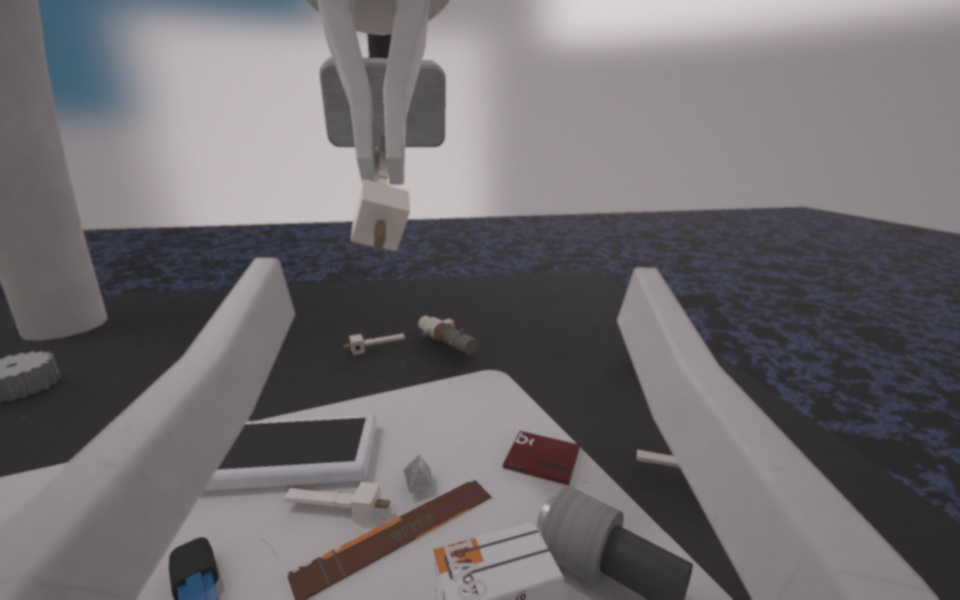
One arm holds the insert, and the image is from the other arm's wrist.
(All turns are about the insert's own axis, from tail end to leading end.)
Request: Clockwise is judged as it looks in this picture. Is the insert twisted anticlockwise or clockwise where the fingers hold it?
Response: Clockwise
